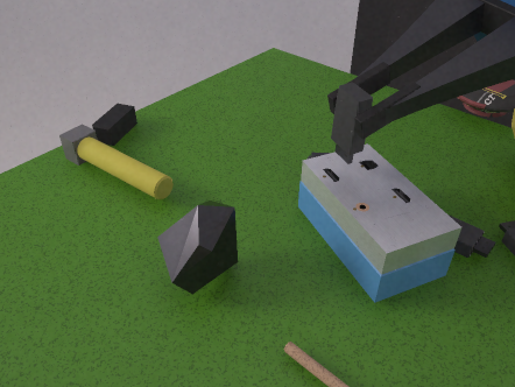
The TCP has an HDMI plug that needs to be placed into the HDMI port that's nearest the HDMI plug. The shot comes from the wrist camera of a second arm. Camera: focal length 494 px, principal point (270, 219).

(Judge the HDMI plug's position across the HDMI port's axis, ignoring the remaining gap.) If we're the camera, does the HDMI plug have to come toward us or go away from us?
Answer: toward us

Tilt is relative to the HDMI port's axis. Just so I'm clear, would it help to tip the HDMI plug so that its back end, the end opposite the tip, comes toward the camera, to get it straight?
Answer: No

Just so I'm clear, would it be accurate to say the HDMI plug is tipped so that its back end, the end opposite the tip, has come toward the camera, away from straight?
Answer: Yes

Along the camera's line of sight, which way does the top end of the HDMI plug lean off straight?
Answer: Toward the camera

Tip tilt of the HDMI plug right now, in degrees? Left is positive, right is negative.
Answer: +2°

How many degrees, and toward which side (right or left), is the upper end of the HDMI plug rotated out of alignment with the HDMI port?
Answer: 2° to the right

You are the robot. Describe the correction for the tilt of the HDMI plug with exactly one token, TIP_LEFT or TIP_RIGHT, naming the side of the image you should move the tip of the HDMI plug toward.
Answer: TIP_RIGHT

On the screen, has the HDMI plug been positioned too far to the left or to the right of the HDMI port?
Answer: It has been positioned too far to the right.

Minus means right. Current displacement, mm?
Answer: -6 mm
